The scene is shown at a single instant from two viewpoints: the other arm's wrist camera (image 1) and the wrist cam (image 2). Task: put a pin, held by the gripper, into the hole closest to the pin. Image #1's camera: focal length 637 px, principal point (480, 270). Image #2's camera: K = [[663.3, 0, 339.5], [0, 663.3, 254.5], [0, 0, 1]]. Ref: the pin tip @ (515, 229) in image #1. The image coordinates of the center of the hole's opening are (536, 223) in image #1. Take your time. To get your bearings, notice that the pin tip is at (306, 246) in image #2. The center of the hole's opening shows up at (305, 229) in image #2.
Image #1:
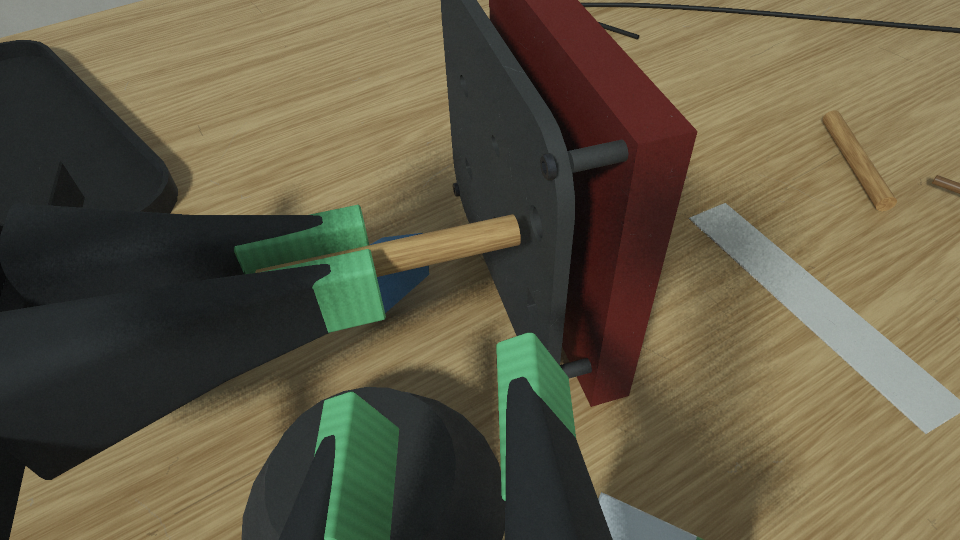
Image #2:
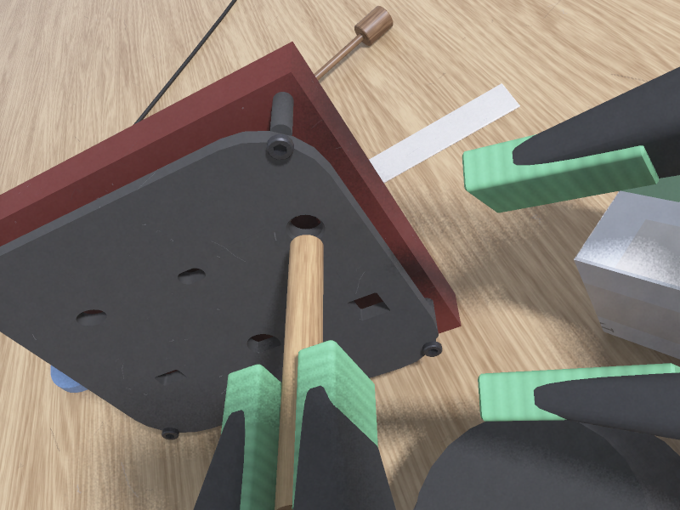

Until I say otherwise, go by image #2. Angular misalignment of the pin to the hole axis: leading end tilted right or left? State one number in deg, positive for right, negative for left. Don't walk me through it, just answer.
0.8

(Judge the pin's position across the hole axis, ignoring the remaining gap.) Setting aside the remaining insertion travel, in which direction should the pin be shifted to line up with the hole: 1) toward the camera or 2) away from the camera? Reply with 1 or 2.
1

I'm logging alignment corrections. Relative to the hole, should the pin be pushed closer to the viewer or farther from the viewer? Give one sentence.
It should be pushed closer to the viewer.
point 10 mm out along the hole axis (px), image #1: (499, 231)
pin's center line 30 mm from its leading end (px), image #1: (402, 254)
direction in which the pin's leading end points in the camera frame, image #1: [0.96, -0.22, 0.16]
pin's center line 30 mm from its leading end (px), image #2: (303, 348)
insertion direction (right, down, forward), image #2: [-0.02, -0.72, 0.69]
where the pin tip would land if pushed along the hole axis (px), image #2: (306, 230)
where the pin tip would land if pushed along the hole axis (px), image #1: (535, 225)

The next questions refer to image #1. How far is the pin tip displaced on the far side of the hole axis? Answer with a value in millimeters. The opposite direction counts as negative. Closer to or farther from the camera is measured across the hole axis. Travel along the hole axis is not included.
0.5
